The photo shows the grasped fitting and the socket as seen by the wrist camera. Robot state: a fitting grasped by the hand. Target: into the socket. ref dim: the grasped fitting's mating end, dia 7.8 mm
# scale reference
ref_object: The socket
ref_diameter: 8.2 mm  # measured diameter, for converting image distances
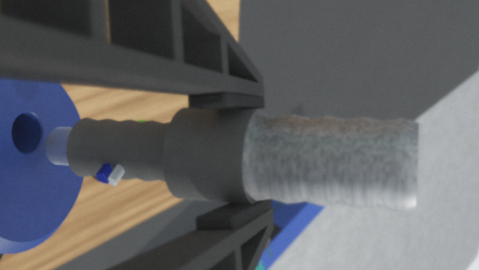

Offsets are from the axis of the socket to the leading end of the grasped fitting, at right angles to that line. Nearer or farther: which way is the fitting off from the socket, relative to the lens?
Farther
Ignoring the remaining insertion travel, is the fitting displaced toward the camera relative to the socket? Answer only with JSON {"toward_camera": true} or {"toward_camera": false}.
{"toward_camera": false}
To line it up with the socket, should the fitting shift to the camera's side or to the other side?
the camera's side
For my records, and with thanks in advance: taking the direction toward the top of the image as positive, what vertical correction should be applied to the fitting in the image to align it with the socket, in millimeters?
+2.7 mm
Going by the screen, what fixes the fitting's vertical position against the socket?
Bring it higher
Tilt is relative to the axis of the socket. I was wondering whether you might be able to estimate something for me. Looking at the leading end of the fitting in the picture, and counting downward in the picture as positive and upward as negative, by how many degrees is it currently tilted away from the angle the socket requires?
-3.6°
